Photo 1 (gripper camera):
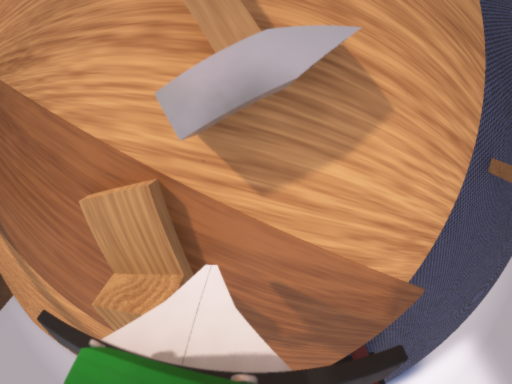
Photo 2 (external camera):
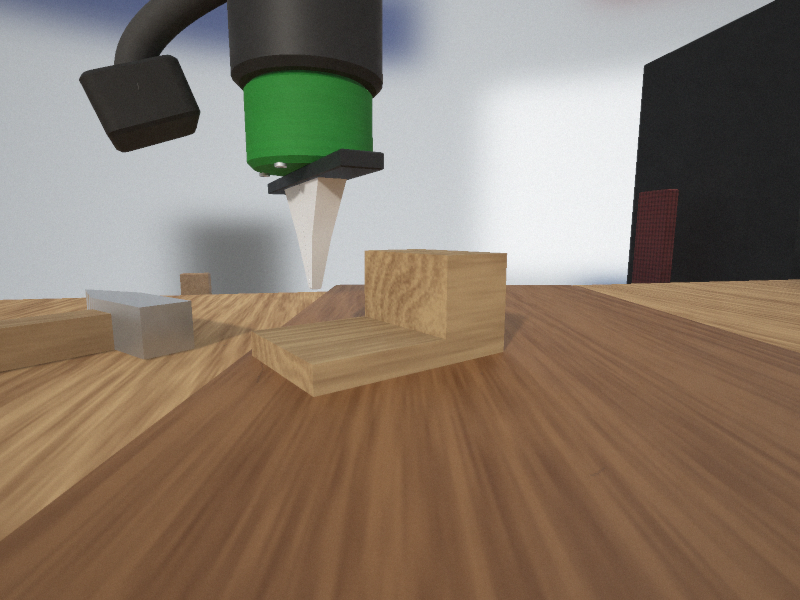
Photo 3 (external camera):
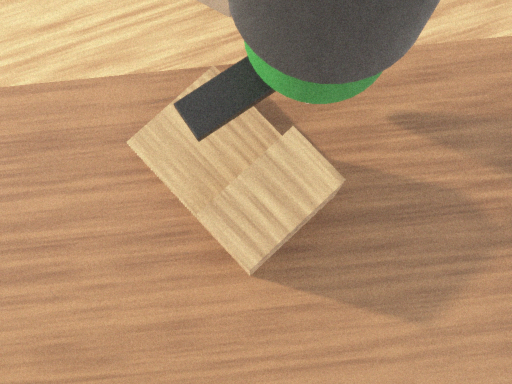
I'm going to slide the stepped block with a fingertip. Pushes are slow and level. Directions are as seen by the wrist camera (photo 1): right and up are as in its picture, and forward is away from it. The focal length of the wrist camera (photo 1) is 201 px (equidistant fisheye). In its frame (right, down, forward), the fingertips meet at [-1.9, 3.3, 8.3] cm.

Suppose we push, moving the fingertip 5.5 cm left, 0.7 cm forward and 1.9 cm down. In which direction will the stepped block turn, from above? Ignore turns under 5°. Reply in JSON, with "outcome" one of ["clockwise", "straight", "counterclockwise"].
{"outcome": "straight"}
